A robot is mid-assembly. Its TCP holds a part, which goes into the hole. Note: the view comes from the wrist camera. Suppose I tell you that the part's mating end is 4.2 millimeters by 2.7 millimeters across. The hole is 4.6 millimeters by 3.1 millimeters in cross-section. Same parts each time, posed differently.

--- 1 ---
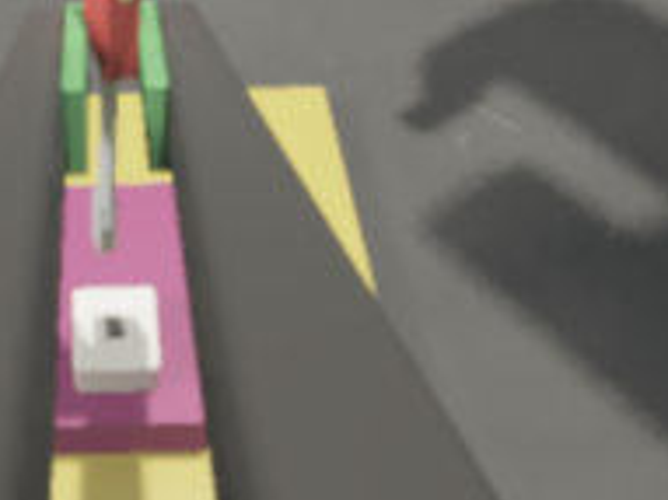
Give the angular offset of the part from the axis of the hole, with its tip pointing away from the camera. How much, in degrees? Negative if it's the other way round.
-6
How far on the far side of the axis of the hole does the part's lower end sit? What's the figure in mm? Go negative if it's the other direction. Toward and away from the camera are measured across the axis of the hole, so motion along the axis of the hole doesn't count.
-2

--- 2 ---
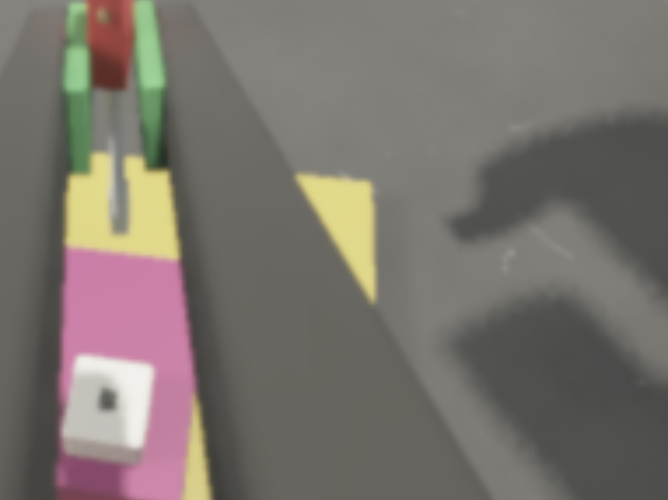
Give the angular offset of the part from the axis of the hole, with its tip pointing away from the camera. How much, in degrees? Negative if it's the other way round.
0
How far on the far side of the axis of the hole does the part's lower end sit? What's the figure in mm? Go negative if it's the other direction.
4

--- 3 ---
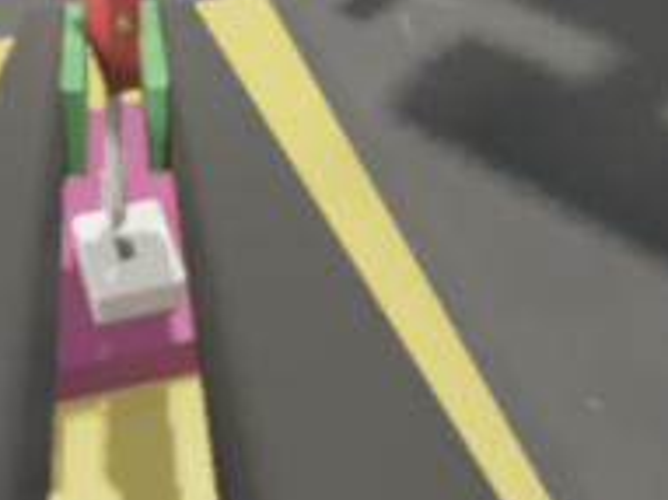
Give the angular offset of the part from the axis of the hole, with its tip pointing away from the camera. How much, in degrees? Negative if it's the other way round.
3
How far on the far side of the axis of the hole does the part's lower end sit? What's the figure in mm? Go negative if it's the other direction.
2

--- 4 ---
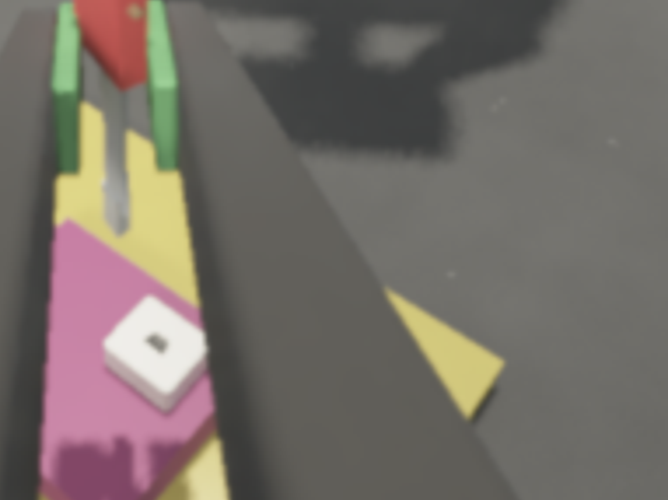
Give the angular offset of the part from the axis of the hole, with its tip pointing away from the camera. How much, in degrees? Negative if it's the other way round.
0
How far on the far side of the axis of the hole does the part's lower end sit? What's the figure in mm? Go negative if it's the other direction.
-7
